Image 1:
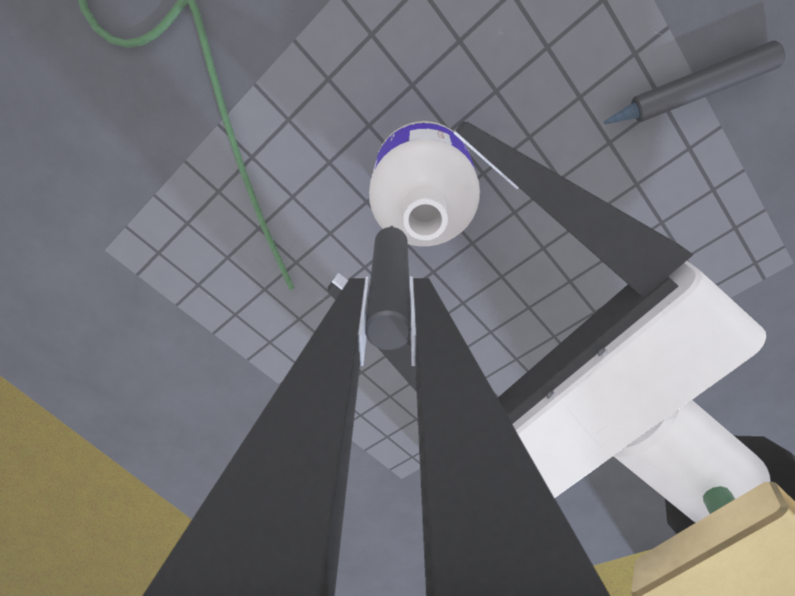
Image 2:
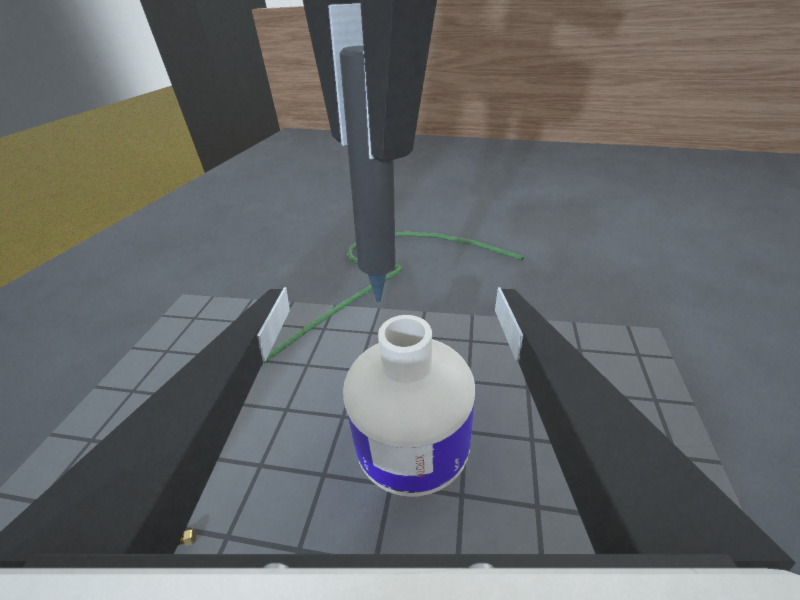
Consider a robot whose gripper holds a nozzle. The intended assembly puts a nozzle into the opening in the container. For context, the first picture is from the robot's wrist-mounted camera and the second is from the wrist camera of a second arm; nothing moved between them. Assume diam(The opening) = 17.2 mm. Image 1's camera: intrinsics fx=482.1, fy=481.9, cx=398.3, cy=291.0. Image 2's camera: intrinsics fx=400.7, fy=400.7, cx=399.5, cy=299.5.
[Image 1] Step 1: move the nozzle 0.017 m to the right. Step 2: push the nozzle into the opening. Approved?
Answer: No. Tilt the nozzle's back end 2.5° away from the viewer, pivoting on its tip. Then make that move, and slide it straight in.
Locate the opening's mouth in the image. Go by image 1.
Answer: (425, 220)
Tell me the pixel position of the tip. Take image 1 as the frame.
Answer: (391, 227)
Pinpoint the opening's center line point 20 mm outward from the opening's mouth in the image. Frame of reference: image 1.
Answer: (425, 236)
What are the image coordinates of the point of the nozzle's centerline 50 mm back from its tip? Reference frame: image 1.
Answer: (390, 271)
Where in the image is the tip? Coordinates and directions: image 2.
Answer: (378, 300)
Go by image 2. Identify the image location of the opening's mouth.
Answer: (404, 332)
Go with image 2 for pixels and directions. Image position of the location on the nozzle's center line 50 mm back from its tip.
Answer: (373, 192)
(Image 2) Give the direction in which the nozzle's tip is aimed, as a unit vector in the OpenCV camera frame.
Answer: [0.01, 0.78, 0.63]
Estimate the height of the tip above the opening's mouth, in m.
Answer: 0.008 m
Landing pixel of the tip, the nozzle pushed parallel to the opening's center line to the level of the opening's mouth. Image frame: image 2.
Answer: (380, 313)
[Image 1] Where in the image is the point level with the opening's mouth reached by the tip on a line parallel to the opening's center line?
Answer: (392, 221)
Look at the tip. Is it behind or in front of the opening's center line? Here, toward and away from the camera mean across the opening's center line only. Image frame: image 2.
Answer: Behind
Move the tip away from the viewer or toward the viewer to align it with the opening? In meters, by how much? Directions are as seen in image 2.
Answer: Toward, 0.013 m
